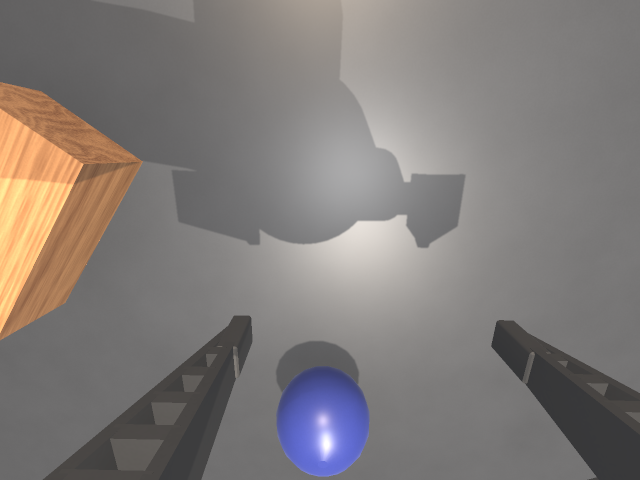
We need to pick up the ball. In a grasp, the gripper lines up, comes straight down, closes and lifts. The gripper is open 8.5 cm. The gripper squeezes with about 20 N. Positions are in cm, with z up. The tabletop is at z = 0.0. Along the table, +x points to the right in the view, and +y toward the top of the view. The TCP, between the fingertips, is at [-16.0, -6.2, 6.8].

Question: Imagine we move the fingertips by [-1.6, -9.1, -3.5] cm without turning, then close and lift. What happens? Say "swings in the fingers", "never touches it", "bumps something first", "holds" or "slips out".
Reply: holds
